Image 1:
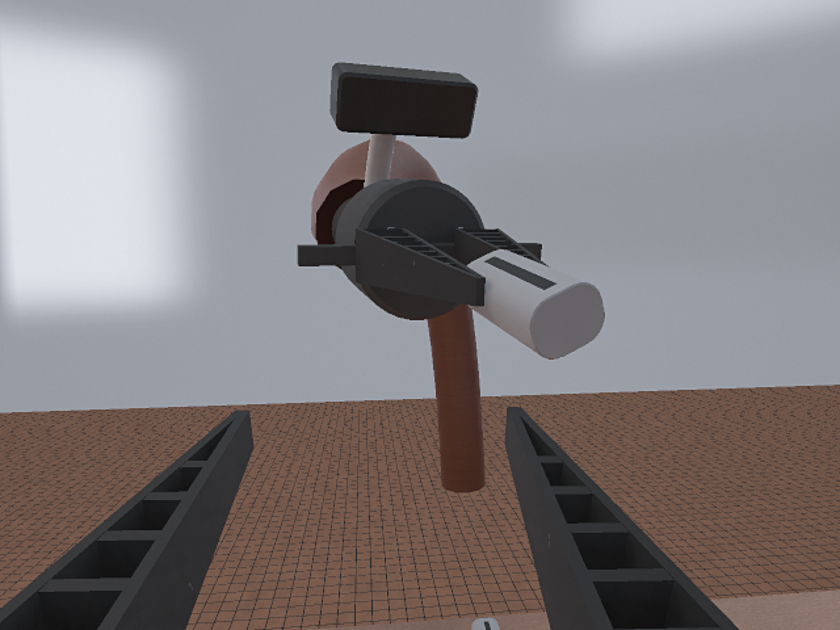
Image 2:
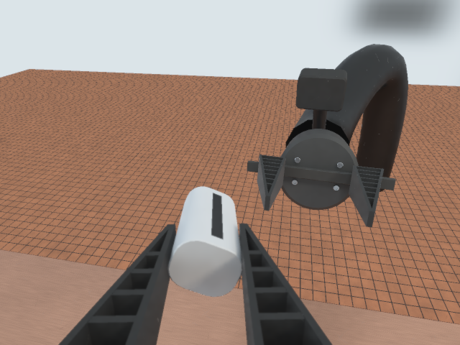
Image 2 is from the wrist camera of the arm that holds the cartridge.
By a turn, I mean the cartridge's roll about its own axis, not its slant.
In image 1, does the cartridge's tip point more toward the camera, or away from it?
toward
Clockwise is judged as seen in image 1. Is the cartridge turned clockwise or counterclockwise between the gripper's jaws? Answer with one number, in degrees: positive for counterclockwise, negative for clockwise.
24
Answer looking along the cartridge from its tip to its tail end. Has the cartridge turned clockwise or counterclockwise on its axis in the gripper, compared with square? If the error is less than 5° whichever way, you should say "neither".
counterclockwise
